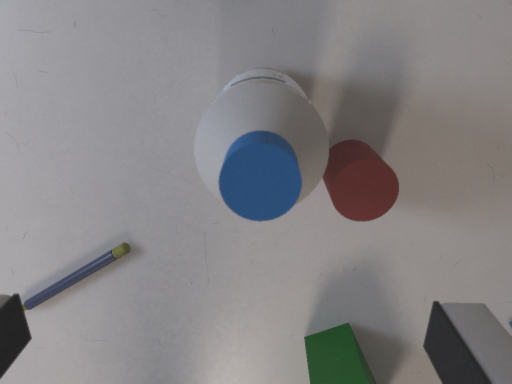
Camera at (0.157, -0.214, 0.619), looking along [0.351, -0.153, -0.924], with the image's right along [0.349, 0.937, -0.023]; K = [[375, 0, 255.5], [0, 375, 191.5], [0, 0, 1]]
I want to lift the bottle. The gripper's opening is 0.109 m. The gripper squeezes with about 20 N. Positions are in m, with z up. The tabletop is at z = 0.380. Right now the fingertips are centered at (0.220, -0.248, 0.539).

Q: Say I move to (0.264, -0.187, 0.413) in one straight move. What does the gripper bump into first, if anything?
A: Nothing

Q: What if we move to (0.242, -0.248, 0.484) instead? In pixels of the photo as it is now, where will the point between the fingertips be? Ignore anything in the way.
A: (257, 270)

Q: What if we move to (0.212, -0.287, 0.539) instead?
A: (84, 336)

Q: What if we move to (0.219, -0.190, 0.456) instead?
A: (360, 156)

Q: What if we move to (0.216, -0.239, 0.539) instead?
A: (251, 299)
